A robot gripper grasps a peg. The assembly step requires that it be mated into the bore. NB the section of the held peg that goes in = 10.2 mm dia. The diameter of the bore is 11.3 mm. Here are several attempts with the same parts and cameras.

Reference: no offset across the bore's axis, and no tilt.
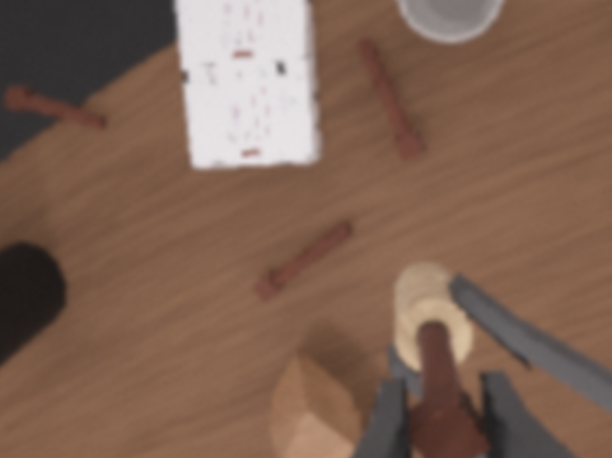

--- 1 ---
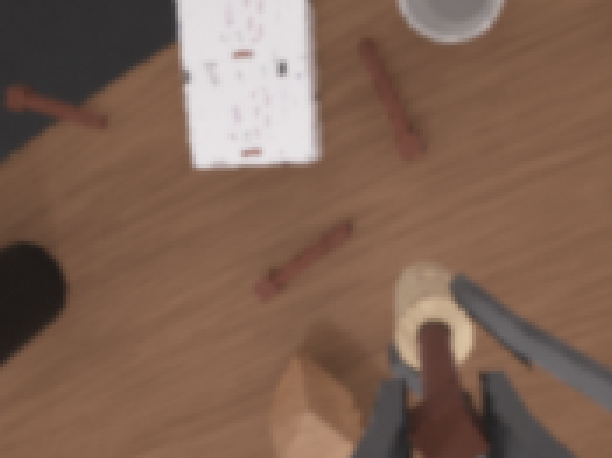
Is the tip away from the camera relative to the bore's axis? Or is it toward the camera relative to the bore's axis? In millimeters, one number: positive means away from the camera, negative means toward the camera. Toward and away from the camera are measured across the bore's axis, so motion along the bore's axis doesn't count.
-0.1
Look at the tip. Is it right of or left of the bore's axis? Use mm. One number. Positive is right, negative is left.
-0.3
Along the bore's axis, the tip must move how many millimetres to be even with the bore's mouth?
Can't tell exactly at this size: about 0 to 15 mm. A closer look would help.

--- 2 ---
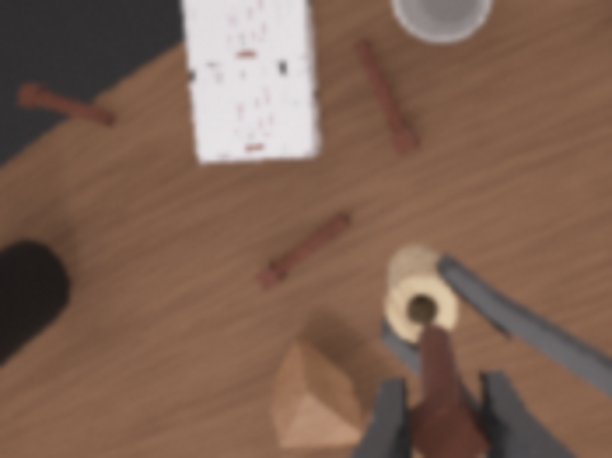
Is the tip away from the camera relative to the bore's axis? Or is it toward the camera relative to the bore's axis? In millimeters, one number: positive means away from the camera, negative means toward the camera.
+1.7
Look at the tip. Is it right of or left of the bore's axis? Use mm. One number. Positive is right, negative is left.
+2.4
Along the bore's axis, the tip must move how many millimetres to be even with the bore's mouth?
Can't tell exactly at this size: about 14 to 42 mm. A closer look would help.

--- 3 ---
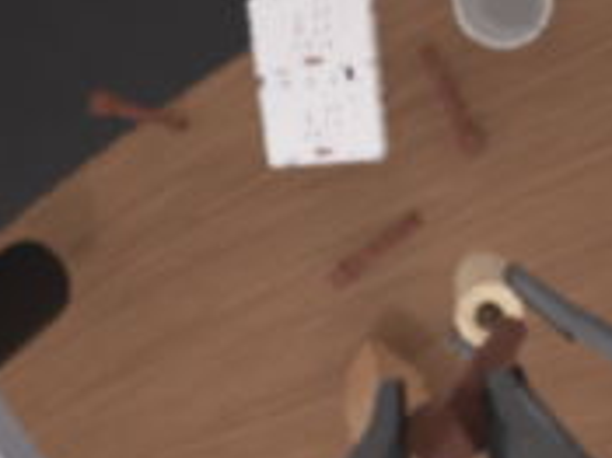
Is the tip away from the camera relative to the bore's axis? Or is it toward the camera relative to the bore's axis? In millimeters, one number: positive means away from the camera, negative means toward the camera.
-7.0
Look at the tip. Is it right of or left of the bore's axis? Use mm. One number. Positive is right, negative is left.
+6.6
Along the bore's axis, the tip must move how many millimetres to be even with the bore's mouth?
Can't tell exactly at this size: about 27 to 56 mm. A closer look would help.

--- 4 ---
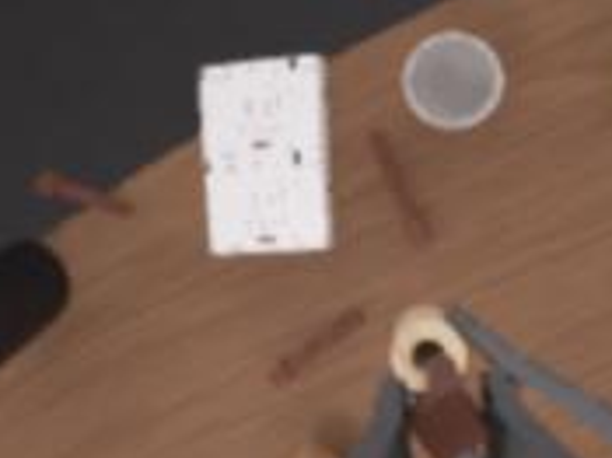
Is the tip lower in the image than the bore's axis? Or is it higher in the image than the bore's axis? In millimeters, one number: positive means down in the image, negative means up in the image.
+2.5
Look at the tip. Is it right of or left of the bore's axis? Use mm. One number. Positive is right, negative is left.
+3.8
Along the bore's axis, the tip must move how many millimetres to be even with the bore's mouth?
Can't tell exactly from nearly end-on: about 0 to 24 mm. A side view would help.

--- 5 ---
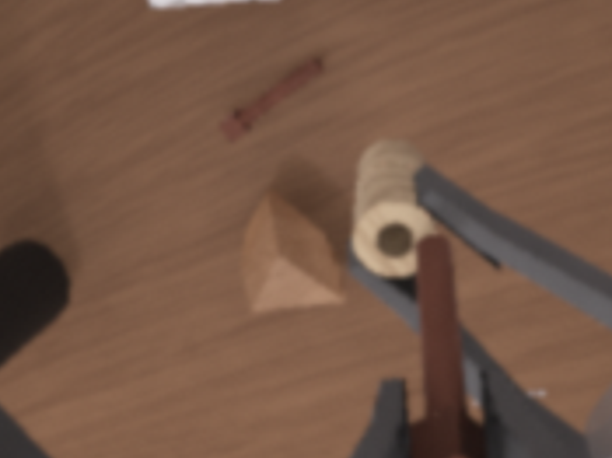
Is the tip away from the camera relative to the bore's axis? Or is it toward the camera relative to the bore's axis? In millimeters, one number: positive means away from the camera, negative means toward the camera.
+1.0
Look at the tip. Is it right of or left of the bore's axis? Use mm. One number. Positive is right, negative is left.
+10.4
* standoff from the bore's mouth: 1.5 mm

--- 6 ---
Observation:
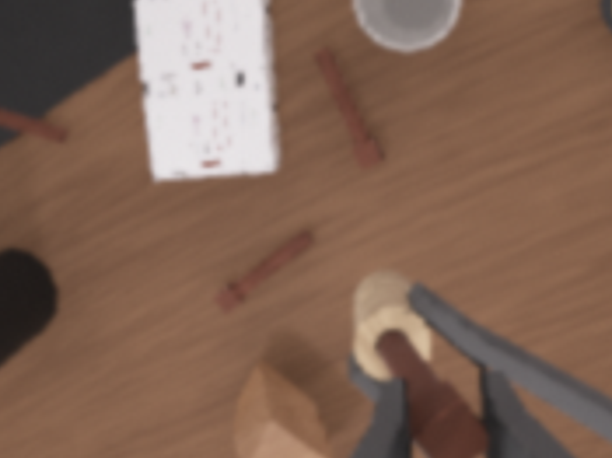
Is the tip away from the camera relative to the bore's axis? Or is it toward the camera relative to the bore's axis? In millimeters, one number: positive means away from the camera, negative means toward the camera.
-1.4
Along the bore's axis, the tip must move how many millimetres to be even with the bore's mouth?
Can't tell exactly at this size: about 0 to 17 mm. A closer look would help.

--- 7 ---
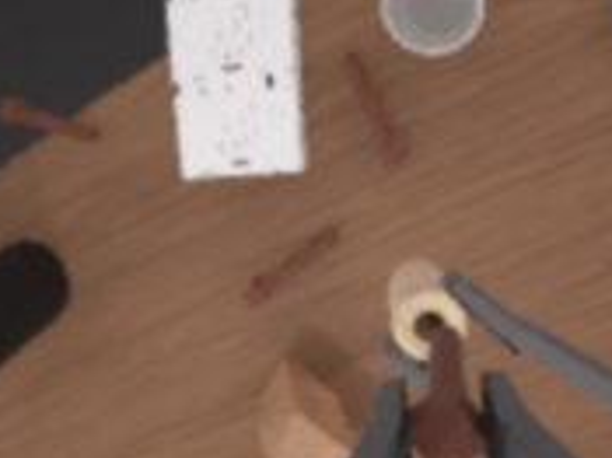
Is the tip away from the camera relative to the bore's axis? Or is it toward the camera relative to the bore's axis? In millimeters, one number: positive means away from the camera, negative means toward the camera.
-0.4
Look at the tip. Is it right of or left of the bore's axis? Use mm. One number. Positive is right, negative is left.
+3.4
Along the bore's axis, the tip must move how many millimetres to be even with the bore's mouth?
Can't tell exactly at this size: about 6 to 33 mm. A closer look would help.
